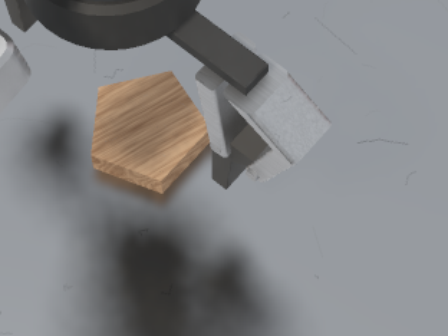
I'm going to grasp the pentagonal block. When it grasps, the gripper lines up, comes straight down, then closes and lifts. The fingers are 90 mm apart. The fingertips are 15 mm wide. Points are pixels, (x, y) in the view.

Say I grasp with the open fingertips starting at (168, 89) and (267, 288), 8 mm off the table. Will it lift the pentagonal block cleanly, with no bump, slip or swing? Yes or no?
No
